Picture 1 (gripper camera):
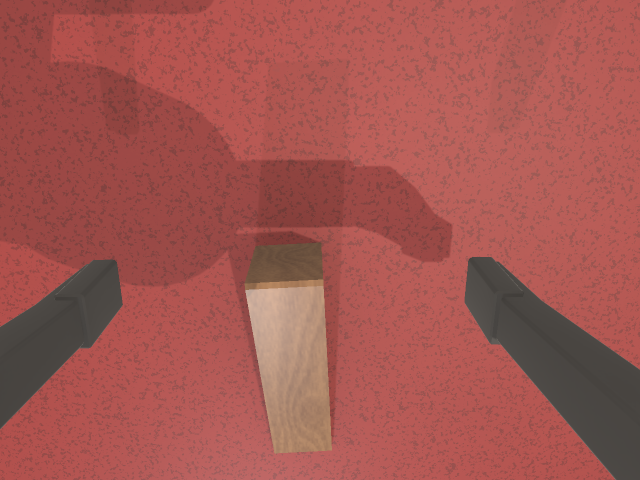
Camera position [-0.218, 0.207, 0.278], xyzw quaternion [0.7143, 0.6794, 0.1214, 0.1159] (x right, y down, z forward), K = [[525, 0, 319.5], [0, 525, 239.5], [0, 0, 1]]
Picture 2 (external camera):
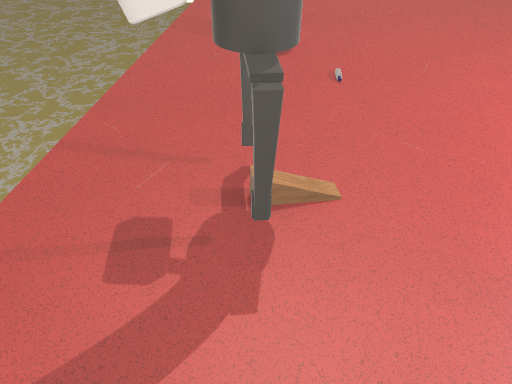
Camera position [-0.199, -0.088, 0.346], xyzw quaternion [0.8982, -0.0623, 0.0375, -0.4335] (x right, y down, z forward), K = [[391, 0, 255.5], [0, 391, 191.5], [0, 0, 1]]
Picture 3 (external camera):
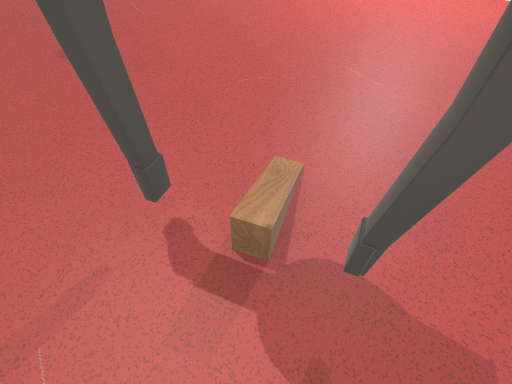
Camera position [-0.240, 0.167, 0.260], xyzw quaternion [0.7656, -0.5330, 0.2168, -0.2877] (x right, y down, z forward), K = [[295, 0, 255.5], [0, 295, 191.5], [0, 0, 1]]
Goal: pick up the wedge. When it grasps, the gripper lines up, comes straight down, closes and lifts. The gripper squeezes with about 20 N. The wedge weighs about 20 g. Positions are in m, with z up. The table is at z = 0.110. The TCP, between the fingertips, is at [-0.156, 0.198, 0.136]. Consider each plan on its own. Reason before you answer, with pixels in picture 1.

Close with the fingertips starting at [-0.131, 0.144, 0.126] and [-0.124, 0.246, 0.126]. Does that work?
Open fingertips: [136, 345] and [444, 350]
Their height above the table: 0.016 m
Way in: clear.
The fingers overlap it by 0.008 m from their tips.
Width at the pads: 0.022 m
Once gripped, the pads press on it head-on.
Weight: about 20 g
Center of mass: [293, 339], 0.001 m horizontally from the middle of where it's gripped
The pads can hold that.
Answer: Yes

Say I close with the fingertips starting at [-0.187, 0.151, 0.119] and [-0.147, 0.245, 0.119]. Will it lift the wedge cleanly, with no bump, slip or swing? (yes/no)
Open fingertips: [135, 173] and [437, 278]
Their height above the table: 0.009 m
Way in: clear.
The fingers overlap it by 0.022 m from their tips.
They meet a corner or a slope.
That's too steep for friction to hold.
Answer: no

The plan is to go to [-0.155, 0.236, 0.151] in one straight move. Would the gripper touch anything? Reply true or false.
Path of the gripper's tip: [294, 282] to [434, 298]
Height above the table: 0.026 m to 0.041 m
Nothing is in the way.
Answer: false

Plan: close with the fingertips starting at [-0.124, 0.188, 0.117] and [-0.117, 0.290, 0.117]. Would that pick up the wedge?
Open fingertips: [273, 344] and [562, 348]
Their height above the table: 0.007 m
Way in: a finger hits the wedge at [256, 349].
Answer: No.

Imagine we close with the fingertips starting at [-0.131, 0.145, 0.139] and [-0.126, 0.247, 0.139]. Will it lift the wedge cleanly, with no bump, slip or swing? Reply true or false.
Open fingertips: [125, 369] and [457, 365]
Their height above the table: 0.029 m
Way in: clear.
Between the pads: nothing. They close 0.005 m short of it.
Answer: false
